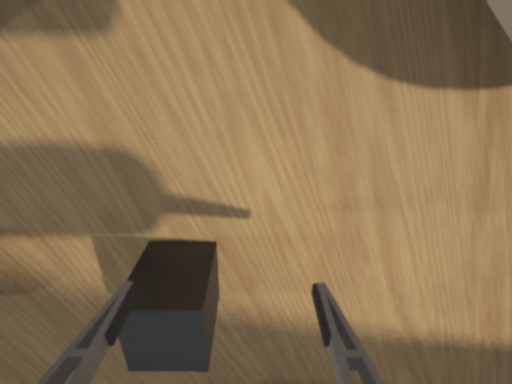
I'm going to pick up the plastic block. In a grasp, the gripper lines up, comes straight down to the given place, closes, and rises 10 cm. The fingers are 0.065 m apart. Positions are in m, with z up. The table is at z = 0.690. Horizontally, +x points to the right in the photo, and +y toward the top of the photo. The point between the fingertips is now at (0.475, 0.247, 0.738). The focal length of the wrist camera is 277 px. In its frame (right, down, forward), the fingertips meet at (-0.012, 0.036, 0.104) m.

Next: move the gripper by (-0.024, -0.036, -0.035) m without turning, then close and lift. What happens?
It's held firmly, and lifts cleanly.

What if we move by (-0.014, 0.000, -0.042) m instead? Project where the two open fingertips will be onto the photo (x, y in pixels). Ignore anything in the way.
(142, 225) and (269, 226)

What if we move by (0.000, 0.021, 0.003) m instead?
(123, 244) and (318, 246)
